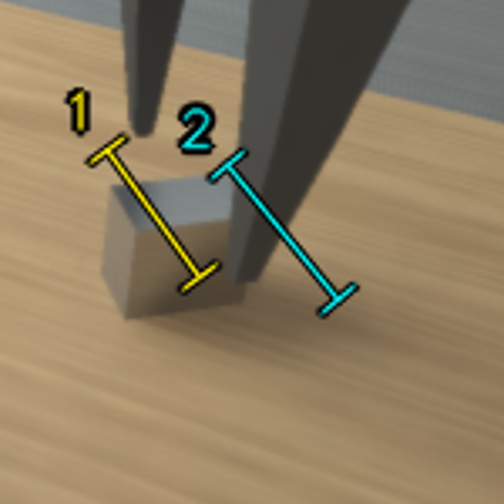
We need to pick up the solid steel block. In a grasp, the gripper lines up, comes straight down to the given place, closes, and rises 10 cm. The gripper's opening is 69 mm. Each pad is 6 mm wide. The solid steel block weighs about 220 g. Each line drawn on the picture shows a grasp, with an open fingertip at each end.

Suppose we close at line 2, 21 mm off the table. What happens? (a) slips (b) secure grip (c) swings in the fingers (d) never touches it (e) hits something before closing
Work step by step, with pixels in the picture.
Open fingertips: (227, 165) and (338, 299)
Way in: clear.
Between the pads: nothing. They close 7 mm to the side of it.
Answer: d
